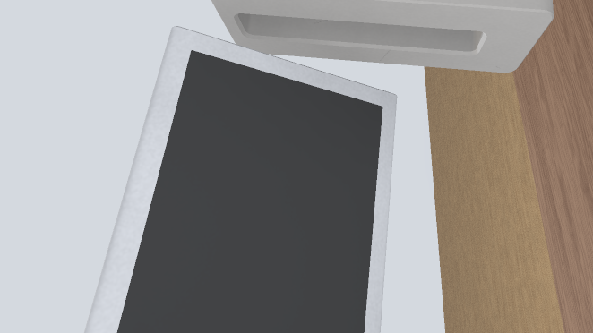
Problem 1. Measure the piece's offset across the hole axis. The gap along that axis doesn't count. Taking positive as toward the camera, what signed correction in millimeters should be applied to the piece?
+7.2 mm

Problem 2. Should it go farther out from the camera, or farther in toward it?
Farther in toward the camera, 7.2 mm.

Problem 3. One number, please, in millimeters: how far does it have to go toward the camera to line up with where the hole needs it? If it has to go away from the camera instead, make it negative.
+7.2 mm

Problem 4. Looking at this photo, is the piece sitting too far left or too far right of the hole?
It's sitting too far left.

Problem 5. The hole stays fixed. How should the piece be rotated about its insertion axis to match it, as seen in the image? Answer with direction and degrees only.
counterclockwise 30 degrees

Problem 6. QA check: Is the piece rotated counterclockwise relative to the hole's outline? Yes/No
No
